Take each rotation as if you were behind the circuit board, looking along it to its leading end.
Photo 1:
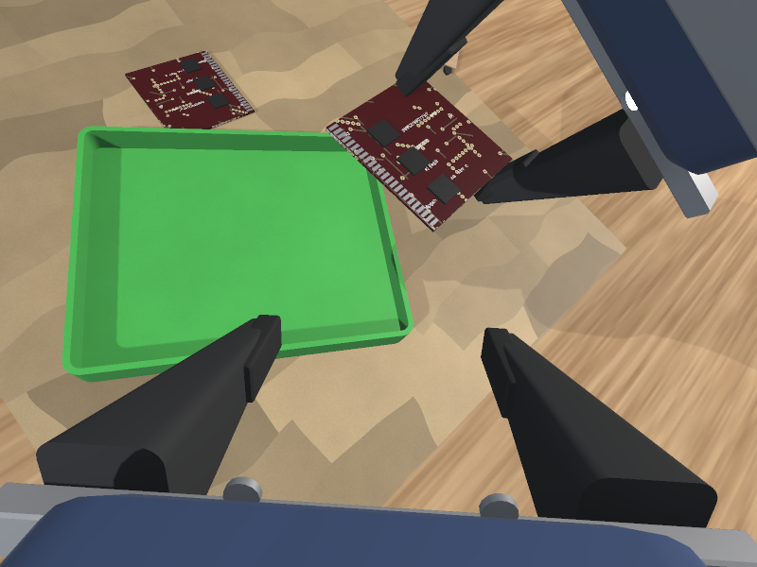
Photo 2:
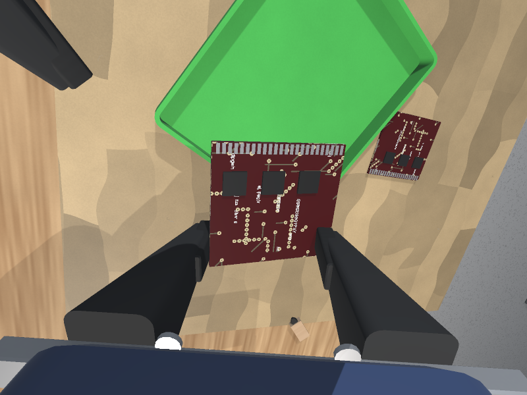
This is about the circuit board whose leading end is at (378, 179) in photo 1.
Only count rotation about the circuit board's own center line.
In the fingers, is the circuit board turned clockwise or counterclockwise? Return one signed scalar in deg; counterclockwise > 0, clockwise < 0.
-20
